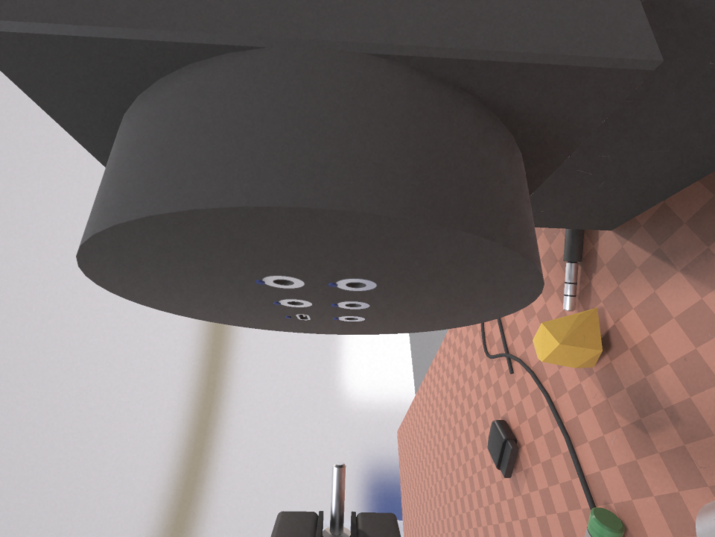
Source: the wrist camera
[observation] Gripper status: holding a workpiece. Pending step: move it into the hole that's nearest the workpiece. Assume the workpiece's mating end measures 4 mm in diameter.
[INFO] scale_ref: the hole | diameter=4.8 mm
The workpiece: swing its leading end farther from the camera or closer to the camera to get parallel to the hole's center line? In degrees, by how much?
6° farther
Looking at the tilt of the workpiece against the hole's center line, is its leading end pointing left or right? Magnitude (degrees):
0°
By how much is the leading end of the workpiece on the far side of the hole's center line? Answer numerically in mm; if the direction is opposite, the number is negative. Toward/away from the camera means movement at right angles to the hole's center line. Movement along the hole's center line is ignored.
0
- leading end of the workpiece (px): (339, 463)
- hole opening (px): (351, 318)
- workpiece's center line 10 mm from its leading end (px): (337, 501)
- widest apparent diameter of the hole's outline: 14 px
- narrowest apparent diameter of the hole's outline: 3 px
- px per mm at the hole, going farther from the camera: 0.6
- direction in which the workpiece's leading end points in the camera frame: [0.03, -0.97, 0.23]
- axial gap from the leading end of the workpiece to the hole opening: 43 mm
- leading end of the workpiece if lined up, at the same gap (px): (346, 463)
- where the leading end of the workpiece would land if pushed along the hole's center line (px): (344, 318)
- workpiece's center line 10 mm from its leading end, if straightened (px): (337, 502)
